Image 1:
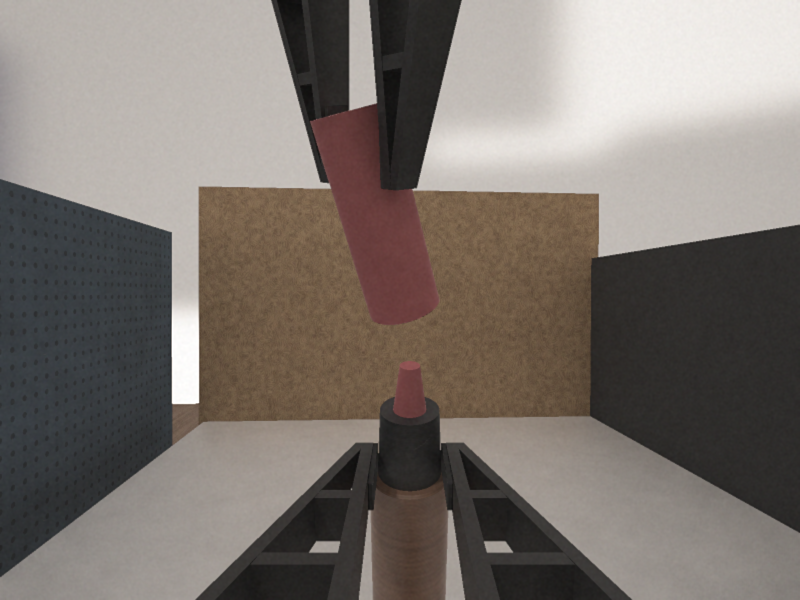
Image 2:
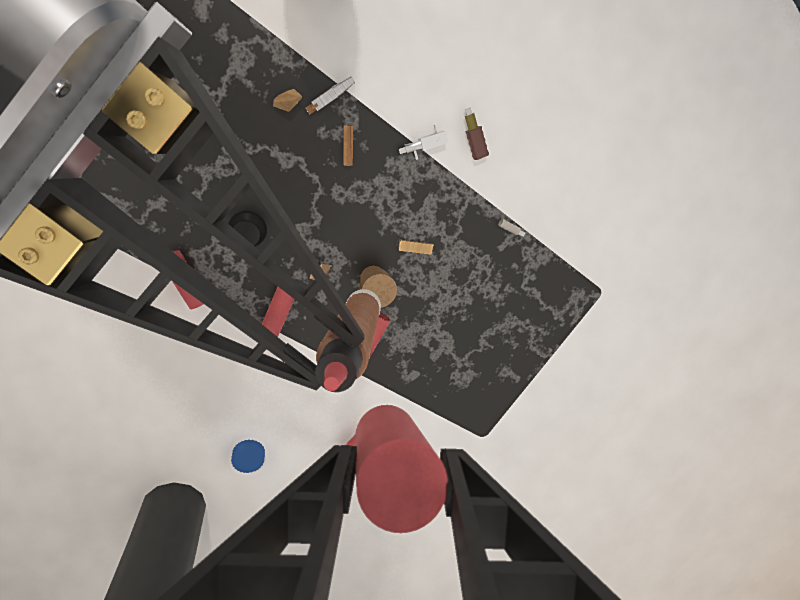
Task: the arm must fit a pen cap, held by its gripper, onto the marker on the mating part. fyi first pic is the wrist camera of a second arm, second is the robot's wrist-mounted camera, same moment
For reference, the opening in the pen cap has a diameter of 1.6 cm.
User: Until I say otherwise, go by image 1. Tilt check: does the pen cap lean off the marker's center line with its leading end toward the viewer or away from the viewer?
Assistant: Away

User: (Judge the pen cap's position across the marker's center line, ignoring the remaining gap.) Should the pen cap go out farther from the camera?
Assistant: No

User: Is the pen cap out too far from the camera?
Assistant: Yes

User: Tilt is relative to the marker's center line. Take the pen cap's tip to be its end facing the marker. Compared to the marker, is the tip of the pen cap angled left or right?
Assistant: Right.

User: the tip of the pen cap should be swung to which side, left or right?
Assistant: left
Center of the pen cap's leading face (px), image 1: [404, 308]
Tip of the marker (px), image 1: [409, 365]
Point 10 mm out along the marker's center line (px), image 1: [410, 321]
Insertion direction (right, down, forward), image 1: [0.00, 0.95, 0.30]
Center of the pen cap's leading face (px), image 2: [386, 435]
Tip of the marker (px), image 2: [331, 384]
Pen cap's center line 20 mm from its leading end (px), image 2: [391, 451]
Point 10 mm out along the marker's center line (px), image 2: [326, 396]
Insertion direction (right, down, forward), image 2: [-0.01, -0.17, 0.99]
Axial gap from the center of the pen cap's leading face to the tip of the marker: 5.8 mm
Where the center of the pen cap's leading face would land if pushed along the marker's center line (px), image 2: [386, 427]
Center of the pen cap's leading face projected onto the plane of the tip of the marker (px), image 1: [404, 329]

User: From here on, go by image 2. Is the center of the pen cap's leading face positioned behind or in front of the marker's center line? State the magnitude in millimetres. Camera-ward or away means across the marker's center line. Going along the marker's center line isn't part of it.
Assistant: Behind, 9.8 mm

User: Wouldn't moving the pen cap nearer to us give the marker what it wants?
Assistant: Yes

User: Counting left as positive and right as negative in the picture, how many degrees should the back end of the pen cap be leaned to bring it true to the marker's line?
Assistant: 2°

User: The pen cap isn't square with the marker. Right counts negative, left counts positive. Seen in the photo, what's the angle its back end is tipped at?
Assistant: -2°
